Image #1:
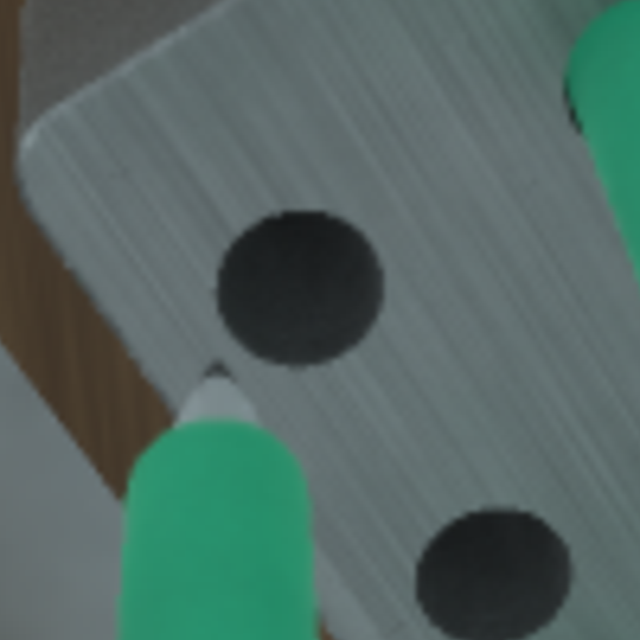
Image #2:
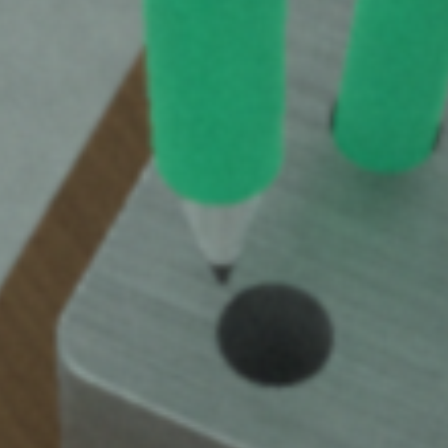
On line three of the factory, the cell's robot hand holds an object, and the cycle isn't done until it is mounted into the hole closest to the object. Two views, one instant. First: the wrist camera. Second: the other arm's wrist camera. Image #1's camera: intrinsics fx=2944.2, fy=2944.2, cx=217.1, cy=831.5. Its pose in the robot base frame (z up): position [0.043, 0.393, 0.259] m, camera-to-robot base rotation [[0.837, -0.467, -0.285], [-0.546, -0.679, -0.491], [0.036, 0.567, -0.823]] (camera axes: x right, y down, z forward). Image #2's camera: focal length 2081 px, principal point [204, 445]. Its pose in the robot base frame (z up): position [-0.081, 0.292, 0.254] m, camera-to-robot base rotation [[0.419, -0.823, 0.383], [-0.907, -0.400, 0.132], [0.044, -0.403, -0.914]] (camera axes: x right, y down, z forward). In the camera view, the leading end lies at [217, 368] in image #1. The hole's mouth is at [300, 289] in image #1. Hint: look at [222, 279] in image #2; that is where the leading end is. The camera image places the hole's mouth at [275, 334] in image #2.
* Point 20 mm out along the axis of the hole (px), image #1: [319, 423]
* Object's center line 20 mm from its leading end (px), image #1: [217, 499]
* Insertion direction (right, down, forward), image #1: [-0.04, -0.57, 0.82]
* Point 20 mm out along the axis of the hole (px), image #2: [292, 232]
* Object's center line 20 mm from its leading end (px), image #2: [218, 155]
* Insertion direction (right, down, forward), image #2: [-0.04, 0.40, 0.91]
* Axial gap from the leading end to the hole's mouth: 14.8 mm
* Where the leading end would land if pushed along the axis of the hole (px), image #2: [214, 352]
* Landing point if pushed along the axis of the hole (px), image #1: [209, 272]
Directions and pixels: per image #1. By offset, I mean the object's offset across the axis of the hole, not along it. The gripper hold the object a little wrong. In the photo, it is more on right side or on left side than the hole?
Left side
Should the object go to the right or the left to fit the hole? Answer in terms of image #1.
It should go to the right.
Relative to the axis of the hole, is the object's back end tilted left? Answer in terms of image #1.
Yes
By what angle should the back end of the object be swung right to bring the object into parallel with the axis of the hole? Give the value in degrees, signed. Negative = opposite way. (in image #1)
2
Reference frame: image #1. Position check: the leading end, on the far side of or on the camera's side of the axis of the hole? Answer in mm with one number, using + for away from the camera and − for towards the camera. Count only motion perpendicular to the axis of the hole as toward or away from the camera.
-2.0
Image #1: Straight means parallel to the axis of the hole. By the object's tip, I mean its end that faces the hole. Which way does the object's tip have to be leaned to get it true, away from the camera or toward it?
Toward
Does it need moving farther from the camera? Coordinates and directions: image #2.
Yes.
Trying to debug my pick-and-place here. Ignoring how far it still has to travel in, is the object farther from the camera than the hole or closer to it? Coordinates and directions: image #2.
Closer
